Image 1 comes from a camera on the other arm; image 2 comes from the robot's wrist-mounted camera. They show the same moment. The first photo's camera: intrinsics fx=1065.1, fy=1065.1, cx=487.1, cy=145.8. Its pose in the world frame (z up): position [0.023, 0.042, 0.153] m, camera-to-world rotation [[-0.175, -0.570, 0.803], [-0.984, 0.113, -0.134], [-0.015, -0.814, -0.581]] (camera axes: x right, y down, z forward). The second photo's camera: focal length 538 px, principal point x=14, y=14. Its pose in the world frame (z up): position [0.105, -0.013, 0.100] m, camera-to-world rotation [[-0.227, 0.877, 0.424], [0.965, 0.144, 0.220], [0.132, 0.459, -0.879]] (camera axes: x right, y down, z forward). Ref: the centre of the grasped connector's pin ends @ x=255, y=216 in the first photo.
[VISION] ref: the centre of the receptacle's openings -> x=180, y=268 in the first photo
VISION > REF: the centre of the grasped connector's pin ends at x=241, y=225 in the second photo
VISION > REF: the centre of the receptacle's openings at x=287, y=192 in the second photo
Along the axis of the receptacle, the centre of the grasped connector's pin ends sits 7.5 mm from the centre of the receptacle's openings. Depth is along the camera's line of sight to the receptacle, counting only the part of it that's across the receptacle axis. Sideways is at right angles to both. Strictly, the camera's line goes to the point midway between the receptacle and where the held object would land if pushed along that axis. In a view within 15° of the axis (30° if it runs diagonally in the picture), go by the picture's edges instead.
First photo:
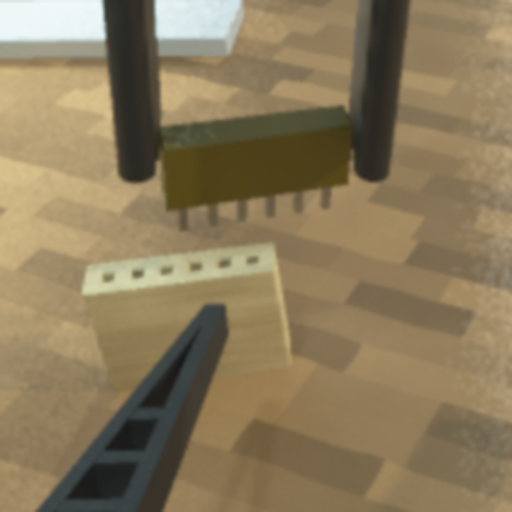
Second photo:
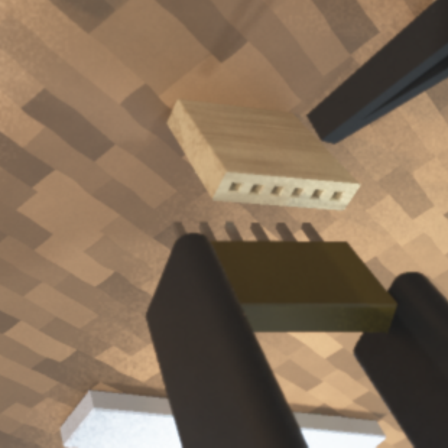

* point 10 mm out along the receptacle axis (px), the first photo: x=169, y=225
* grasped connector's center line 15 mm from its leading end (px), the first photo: x=256, y=153
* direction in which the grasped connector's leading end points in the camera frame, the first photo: [-0.15, 0.76, 0.64]
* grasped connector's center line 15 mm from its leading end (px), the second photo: x=277, y=287
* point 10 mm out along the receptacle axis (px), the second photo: x=317, y=230
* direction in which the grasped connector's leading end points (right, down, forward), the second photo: [-0.01, -0.34, 0.94]
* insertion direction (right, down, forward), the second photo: [-0.13, -0.46, 0.88]
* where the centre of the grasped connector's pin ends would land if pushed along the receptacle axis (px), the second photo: x=223, y=196
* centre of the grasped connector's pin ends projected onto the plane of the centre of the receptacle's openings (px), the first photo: x=261, y=248

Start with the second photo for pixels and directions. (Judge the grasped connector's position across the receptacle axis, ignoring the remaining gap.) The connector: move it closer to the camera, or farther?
Farther

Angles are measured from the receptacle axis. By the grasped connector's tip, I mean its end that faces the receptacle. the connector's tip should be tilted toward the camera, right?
yes

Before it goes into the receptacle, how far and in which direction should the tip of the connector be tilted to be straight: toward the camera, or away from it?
10° toward the camera

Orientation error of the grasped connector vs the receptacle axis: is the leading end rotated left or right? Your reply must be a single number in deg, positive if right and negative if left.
1

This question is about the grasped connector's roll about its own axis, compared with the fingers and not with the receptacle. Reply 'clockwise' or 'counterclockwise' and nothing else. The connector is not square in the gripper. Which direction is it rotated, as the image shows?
counterclockwise

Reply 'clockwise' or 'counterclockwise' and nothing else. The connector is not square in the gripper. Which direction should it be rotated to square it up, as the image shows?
clockwise

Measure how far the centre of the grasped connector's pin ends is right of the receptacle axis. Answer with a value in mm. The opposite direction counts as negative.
-11.4

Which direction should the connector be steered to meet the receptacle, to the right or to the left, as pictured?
It should be steered to the right.

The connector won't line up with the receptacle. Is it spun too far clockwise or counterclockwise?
It's spun 12° too far counterclockwise.

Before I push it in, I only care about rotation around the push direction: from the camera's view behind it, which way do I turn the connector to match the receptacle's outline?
Clockwise
